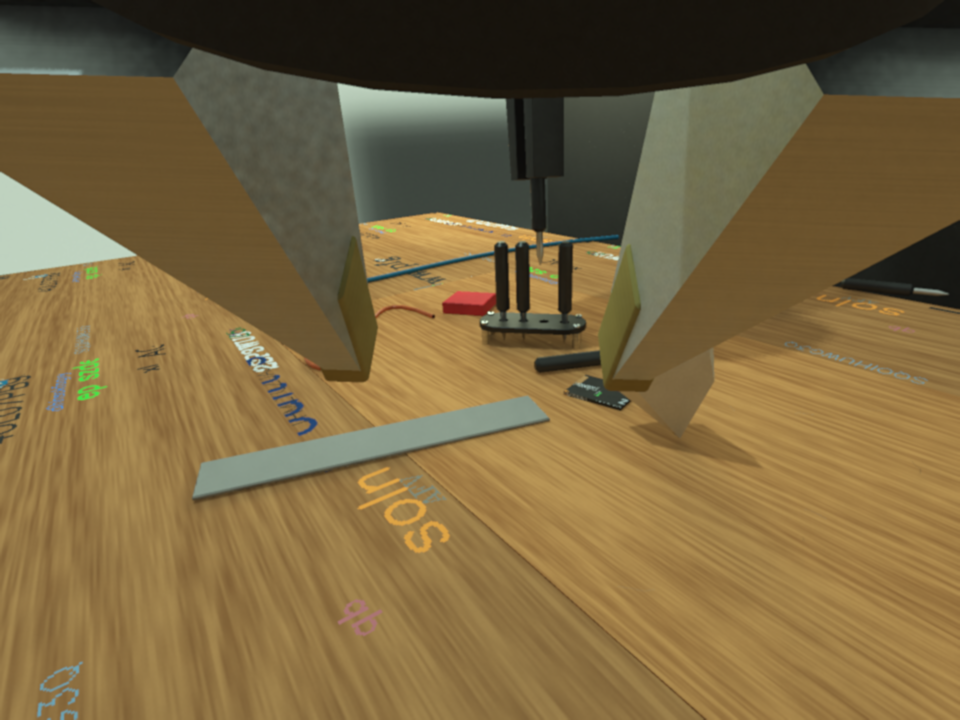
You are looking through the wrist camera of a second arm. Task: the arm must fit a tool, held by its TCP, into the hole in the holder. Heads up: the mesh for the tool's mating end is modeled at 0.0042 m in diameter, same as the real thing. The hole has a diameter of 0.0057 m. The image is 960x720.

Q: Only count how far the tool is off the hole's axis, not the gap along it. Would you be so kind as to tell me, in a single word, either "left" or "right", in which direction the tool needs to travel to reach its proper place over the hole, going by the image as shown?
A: right
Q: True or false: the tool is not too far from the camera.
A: True
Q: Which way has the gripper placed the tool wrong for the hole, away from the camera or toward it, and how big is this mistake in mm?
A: Toward the camera, 3.8 mm.
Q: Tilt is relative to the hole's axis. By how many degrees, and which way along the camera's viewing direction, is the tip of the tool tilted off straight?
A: 8° toward the camera
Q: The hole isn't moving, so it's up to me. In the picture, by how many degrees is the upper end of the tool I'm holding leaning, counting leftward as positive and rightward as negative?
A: 2°
